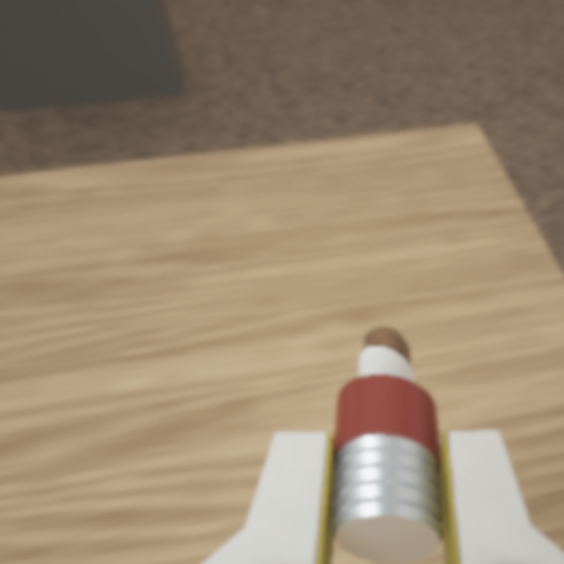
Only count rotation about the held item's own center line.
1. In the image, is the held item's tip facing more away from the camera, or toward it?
Away

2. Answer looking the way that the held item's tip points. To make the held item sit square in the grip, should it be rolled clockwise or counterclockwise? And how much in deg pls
30.0 degrees clockwise
